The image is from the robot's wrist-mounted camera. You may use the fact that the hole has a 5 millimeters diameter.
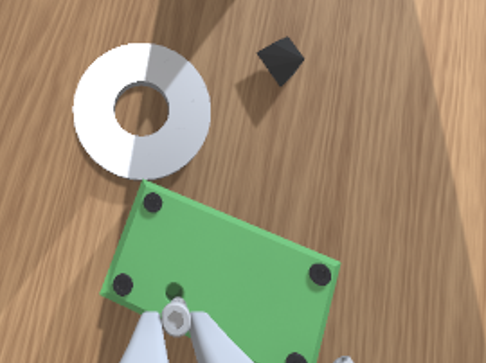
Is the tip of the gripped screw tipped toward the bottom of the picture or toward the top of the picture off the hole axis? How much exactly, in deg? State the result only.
Down, 2 degrees
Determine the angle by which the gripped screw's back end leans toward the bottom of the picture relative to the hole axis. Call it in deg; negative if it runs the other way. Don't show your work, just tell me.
-2
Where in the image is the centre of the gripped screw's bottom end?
x=178, y=305
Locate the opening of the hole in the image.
x=174, y=293
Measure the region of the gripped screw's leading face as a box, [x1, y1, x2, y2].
[170, 296, 186, 314]
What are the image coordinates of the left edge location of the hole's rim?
x=165, y=293
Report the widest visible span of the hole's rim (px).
19 px
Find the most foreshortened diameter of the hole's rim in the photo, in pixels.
17 px
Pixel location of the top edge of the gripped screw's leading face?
x=178, y=296
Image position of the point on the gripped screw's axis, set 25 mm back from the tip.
x=175, y=319
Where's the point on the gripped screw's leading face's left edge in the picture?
x=170, y=305
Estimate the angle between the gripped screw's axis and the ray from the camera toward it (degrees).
6 degrees
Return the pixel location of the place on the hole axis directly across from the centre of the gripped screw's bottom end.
x=178, y=305
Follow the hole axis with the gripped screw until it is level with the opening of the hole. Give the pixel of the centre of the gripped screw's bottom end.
x=174, y=294
